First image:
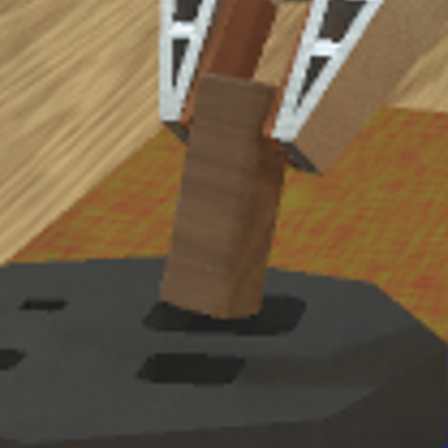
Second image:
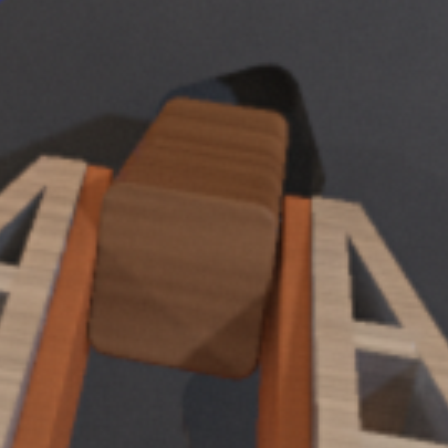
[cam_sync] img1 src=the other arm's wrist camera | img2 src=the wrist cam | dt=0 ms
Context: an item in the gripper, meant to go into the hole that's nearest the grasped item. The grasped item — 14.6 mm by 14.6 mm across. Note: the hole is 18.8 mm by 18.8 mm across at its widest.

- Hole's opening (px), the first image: (190, 368)
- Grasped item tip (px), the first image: (209, 308)
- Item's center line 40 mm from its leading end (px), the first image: (248, 95)
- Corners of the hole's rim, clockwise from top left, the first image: (152, 351), (248, 356), (232, 386), (130, 381)
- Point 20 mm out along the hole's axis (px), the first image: (189, 265)
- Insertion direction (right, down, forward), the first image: [-0.01, 0.96, 0.29]
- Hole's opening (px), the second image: (239, 148)
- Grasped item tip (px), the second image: (219, 165)
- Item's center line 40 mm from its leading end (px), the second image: (183, 272)
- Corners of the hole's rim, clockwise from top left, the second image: (148, 95), (290, 56), (333, 202), (188, 242)
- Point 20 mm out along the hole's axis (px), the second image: (252, 157)
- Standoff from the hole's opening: 11.7 mm
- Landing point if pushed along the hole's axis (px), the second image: (214, 159)
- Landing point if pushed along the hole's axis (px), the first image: (209, 368)

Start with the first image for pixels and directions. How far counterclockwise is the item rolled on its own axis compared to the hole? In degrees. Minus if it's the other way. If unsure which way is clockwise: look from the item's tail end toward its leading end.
-23

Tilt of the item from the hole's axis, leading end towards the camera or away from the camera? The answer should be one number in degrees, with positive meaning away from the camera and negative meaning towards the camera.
-5

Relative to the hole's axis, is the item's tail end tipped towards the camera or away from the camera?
Away

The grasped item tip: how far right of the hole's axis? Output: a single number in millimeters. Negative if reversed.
3.5

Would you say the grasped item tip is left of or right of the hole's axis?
Right

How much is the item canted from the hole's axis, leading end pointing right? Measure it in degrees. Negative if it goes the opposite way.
-11

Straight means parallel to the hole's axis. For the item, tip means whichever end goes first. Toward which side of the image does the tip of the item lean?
Left

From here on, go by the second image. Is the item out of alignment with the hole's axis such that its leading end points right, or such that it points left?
Right

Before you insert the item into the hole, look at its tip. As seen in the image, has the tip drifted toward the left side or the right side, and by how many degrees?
The right side, 7 degrees
